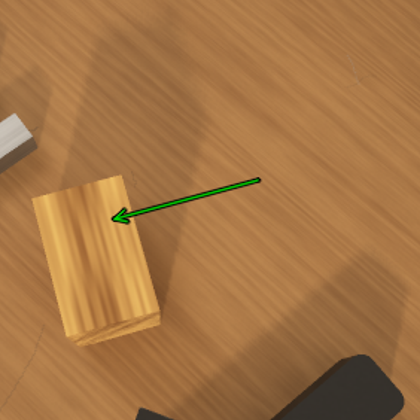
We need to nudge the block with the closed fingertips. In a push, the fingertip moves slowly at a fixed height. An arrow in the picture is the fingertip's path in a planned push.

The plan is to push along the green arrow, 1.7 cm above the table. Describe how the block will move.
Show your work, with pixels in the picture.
The push goes from (258, 180) to (114, 218).
In the picture, it goes mostly left.
The center of mass is at (99, 265).
The push's line passes above the center of mass.
Pushing left, above the center of mass, turns it counterclockwise.
Answer: It slides, and turns counterclockwise by about 25° (seen from above).
